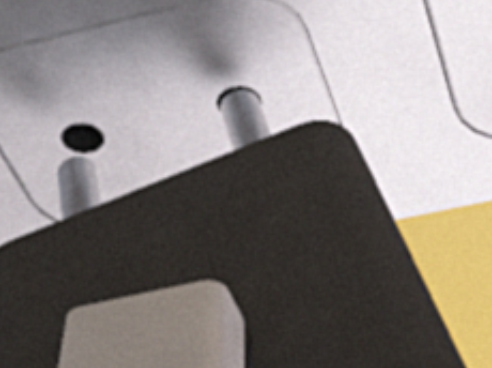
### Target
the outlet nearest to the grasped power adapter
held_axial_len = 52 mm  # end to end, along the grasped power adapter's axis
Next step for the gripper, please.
Swing the grasped power adapter's back end 9° left and 12° away from the camera, pivoting on its tip. Shift the grasped power adapter 4 mm away from the camera. Then push it straight in.

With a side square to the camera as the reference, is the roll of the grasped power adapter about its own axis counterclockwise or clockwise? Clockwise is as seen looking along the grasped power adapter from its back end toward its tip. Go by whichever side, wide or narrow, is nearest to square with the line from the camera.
Counterclockwise
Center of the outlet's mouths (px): (159, 120)
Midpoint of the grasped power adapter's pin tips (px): (158, 137)
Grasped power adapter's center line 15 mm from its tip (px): (177, 222)
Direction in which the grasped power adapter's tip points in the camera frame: [-0.18, -0.45, 0.88]
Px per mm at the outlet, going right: 8.7
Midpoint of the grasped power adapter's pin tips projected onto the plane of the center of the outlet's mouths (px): (160, 97)
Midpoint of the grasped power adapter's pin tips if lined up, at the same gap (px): (157, 160)
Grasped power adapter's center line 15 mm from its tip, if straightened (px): (151, 246)
